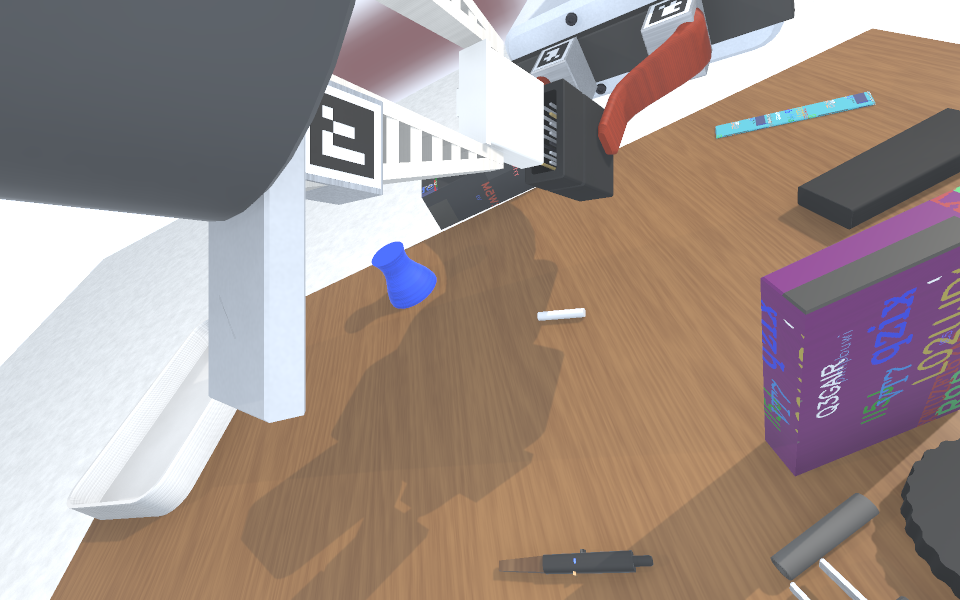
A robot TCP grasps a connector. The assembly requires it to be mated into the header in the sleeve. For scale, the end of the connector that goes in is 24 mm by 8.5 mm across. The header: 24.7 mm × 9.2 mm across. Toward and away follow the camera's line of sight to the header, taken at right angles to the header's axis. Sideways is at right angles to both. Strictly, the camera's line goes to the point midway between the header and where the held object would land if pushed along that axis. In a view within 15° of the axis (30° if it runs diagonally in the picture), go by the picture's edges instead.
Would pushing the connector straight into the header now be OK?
Yes. It's lined up and straight, so guide it straight in.
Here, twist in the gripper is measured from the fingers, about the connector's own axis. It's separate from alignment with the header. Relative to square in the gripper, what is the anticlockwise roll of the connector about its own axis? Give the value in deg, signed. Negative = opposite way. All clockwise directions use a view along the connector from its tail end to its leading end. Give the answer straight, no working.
0
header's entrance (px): (543, 132)
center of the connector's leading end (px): (532, 126)
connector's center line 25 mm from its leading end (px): (477, 98)
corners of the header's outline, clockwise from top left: (531, 97), (556, 88), (556, 169), (531, 175)
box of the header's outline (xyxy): [531, 88, 556, 175]
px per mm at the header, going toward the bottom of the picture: 3.5
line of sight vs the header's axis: 37 degrees
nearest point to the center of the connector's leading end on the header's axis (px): (532, 126)
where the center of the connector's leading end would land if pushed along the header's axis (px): (543, 132)
